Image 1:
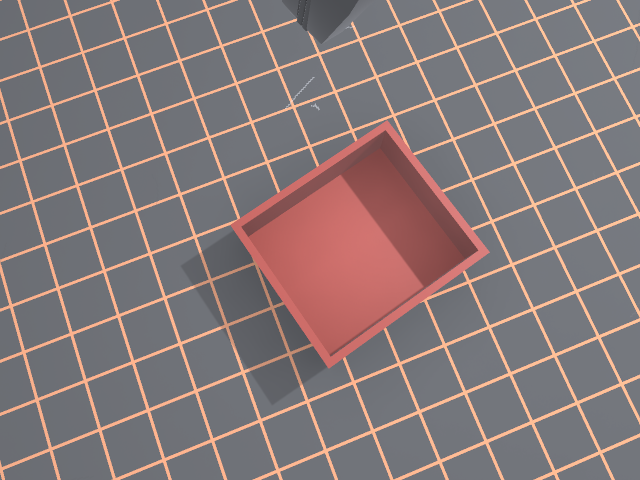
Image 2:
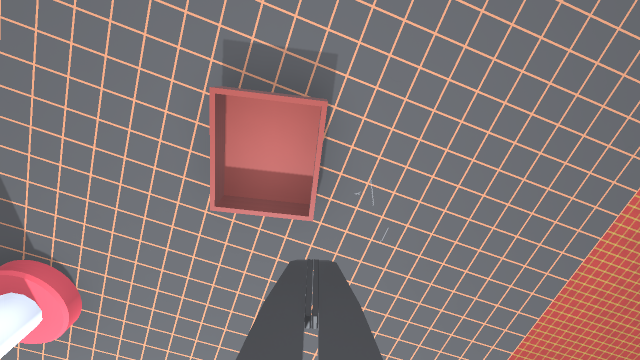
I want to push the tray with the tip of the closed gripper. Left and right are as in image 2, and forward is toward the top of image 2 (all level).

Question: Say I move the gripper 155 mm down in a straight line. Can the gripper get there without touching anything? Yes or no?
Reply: No
